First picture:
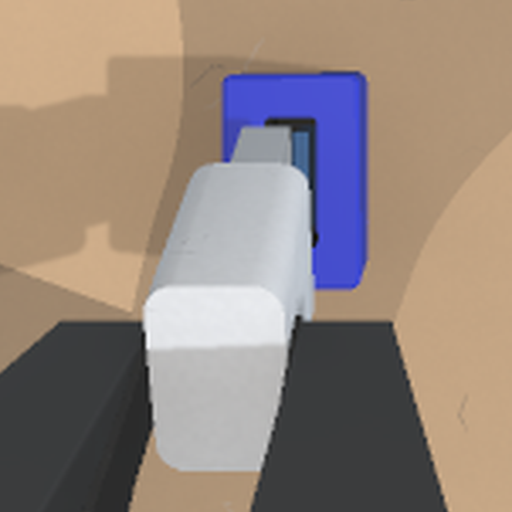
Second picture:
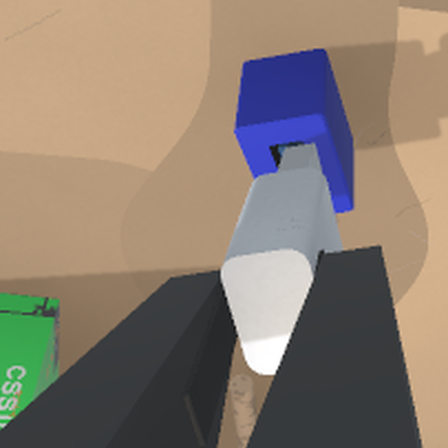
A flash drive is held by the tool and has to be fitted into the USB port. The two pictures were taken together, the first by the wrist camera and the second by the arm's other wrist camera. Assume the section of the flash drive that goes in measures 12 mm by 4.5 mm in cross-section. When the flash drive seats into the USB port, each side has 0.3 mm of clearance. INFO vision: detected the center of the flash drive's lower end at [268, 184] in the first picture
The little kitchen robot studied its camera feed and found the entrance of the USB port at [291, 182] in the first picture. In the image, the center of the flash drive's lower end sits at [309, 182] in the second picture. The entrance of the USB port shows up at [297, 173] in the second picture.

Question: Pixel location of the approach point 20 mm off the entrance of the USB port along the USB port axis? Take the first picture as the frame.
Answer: [265, 206]

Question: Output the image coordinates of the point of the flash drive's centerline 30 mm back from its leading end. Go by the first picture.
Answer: [224, 361]

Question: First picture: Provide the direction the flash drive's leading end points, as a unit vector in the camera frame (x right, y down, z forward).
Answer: [0.00, -0.39, 0.92]

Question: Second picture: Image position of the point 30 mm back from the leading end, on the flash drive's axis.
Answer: [280, 300]

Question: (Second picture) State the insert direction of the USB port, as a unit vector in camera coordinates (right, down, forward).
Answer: [-0.06, -0.68, 0.73]

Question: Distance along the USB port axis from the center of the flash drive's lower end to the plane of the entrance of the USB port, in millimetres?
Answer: 2.1 mm

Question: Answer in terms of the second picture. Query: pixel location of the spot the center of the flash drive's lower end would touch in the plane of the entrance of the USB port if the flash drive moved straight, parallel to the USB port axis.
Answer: [309, 171]

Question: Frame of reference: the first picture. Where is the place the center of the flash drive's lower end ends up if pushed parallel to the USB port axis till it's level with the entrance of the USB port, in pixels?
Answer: [271, 182]

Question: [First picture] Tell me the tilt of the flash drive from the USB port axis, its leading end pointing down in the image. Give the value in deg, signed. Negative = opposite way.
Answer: -20

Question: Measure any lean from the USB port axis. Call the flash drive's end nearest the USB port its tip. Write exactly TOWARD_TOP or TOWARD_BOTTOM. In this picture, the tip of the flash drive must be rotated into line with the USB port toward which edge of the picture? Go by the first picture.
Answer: TOWARD_BOTTOM

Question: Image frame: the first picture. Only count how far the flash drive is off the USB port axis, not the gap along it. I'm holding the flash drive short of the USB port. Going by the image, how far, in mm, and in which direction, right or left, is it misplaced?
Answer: 1.8 mm, left

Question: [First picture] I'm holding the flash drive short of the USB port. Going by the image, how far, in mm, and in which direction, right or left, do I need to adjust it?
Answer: 1.8 mm, right

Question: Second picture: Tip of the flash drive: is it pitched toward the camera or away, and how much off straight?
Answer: Away, 20°

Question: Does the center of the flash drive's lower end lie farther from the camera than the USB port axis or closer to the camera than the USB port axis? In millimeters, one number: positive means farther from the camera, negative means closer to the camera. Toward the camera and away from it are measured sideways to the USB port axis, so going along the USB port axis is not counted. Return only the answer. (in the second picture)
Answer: -0.4
